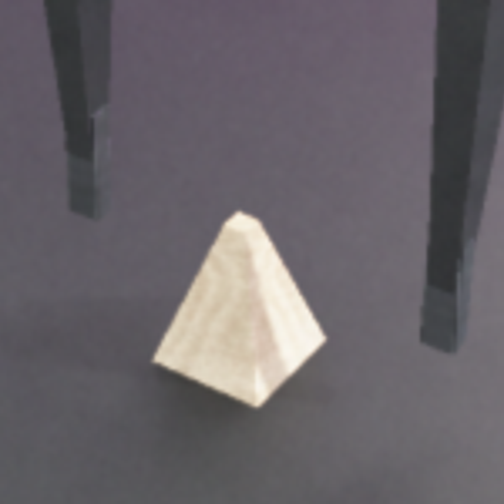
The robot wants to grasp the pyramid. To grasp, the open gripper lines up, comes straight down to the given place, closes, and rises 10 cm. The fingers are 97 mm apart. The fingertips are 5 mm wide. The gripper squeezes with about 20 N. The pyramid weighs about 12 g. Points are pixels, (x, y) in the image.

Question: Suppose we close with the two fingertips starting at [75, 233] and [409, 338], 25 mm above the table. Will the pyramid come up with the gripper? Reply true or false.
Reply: true
